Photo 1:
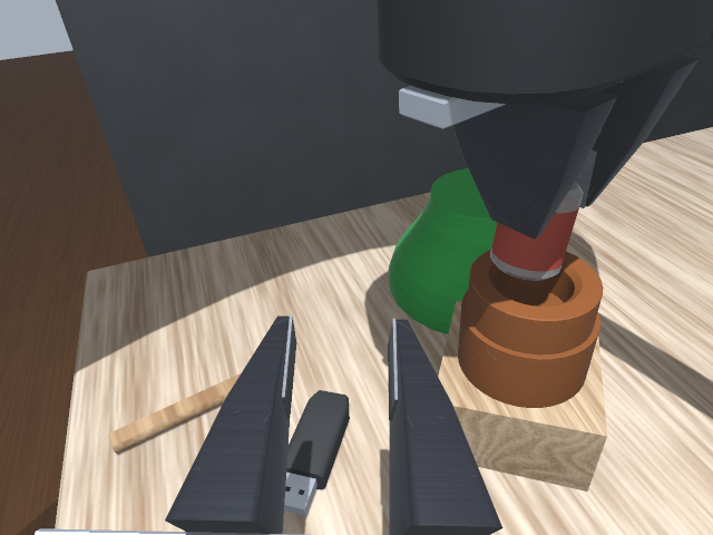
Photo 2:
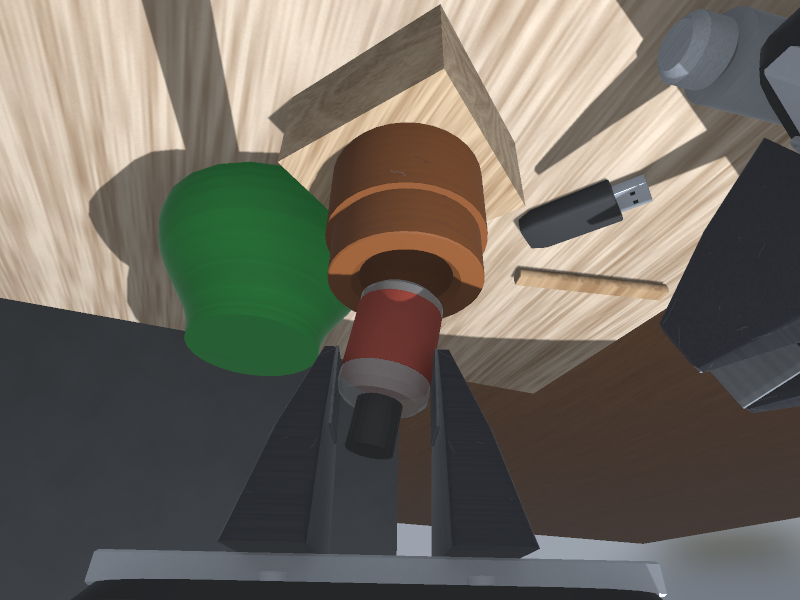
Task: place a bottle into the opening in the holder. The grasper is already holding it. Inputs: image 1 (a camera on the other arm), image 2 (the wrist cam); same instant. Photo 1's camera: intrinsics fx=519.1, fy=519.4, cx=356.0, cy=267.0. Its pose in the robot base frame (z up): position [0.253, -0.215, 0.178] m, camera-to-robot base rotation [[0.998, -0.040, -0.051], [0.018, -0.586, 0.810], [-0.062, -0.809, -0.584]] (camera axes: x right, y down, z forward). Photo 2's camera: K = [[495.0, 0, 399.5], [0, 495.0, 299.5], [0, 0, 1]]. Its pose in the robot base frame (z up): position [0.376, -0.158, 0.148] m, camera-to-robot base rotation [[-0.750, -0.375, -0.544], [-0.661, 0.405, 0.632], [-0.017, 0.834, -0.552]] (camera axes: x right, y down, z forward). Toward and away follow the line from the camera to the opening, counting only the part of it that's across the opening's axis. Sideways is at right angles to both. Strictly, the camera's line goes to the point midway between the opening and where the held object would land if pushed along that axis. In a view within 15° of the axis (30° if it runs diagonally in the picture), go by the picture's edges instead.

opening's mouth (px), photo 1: (534, 277)
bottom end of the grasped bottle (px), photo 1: (523, 266)
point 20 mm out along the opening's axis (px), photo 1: (543, 226)
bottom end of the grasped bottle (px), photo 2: (403, 300)
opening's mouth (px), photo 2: (405, 284)
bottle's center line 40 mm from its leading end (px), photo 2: (371, 439)
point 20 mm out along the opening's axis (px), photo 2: (404, 349)
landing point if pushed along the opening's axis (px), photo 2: (403, 294)
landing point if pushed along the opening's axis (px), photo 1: (522, 270)
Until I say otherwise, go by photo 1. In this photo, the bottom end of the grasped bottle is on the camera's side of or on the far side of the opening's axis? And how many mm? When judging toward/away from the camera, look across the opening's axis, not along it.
far side, 3.1 mm
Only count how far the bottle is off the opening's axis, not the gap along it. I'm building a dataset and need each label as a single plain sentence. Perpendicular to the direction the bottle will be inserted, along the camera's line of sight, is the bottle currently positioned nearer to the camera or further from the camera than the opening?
It is positioned further from the camera.
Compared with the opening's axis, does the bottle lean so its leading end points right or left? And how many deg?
left, 5°
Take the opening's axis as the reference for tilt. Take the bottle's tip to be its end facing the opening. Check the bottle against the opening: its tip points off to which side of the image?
Left
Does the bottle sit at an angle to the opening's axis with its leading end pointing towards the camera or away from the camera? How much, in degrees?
towards, 9°
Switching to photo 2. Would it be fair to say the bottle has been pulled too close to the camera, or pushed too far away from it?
pushed
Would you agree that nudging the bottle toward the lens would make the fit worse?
No
